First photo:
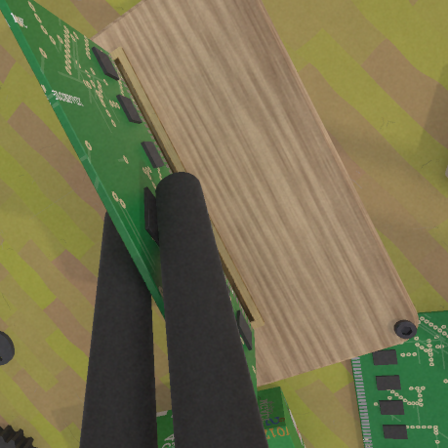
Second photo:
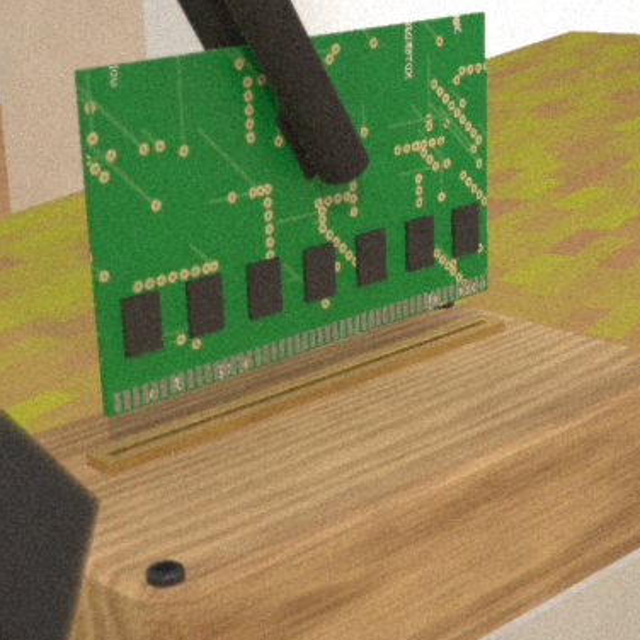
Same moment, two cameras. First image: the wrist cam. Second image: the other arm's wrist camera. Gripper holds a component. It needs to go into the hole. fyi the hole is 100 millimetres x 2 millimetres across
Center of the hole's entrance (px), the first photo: (184, 192)
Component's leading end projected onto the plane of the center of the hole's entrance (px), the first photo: (184, 192)
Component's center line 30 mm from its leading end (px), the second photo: (311, 196)
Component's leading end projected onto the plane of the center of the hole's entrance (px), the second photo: (318, 379)
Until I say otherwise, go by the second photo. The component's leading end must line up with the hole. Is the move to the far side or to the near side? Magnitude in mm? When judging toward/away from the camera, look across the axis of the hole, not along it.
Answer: Far side, 0.1 mm
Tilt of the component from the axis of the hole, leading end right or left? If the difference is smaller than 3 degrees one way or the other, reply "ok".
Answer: ok
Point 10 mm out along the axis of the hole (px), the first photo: (179, 196)
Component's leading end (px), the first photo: (181, 195)
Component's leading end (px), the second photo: (317, 346)
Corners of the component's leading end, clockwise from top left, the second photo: (116, 411), (474, 291), (479, 293), (121, 413)
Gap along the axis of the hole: 6.9 mm
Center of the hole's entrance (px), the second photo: (318, 379)
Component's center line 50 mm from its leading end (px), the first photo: (140, 225)
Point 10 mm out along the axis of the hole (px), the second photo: (316, 331)
